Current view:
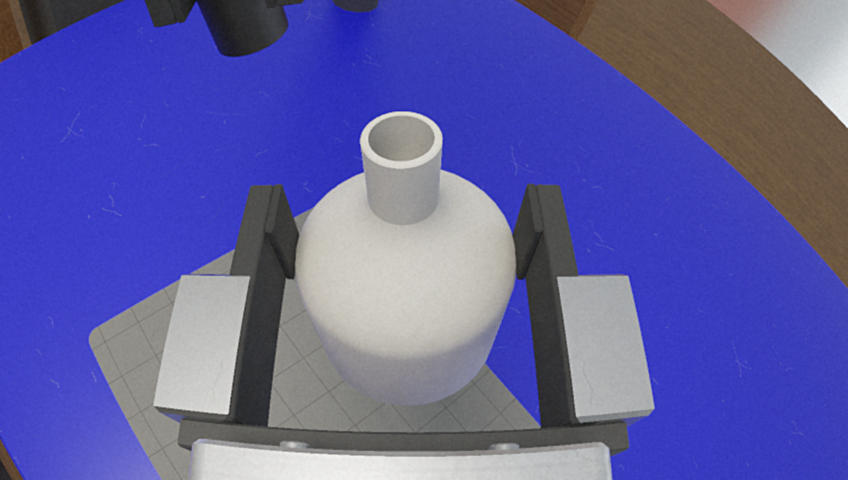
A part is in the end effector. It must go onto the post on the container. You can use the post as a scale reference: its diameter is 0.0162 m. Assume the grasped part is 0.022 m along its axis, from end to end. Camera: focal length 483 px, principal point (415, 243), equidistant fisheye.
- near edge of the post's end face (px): (411, 166)
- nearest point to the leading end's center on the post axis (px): (400, 123)

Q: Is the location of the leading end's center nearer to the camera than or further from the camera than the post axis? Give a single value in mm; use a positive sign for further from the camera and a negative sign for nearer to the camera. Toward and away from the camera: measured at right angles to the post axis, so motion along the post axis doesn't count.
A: +44.6

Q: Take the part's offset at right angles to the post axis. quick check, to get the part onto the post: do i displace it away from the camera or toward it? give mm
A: toward the camera, 44.6 mm
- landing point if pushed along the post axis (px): (256, 47)
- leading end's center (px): (253, 35)
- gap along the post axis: 3.8 mm

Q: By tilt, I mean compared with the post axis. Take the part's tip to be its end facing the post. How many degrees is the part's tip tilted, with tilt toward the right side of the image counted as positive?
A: 6°

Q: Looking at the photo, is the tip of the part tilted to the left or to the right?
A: To the right.
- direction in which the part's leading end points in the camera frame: [0.11, 0.54, 0.84]
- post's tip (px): (401, 137)
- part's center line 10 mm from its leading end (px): (240, 3)
